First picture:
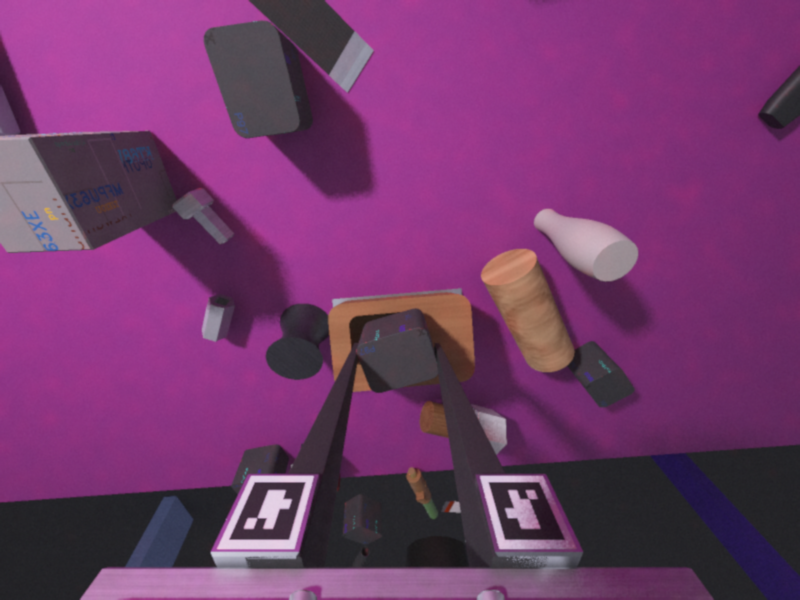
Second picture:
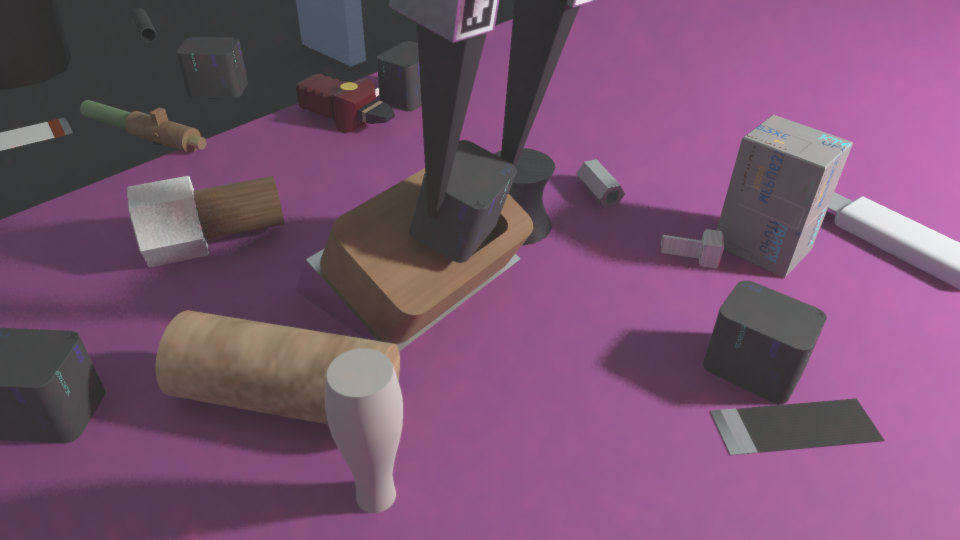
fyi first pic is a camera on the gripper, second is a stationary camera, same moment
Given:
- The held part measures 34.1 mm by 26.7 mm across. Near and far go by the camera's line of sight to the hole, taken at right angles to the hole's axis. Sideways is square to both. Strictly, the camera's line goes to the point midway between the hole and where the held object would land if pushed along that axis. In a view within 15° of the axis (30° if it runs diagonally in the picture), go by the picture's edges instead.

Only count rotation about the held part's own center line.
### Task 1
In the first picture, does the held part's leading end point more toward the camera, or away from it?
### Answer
away

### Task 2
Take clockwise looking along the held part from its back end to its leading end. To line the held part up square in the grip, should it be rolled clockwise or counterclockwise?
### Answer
clockwise

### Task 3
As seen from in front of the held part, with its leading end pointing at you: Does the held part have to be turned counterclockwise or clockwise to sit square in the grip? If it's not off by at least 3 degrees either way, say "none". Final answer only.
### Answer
counterclockwise

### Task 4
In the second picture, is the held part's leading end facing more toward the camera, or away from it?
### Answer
away

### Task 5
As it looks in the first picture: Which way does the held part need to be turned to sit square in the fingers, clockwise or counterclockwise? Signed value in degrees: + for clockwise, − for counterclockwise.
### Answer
18

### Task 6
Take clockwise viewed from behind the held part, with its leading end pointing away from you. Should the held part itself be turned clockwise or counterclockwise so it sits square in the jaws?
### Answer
clockwise
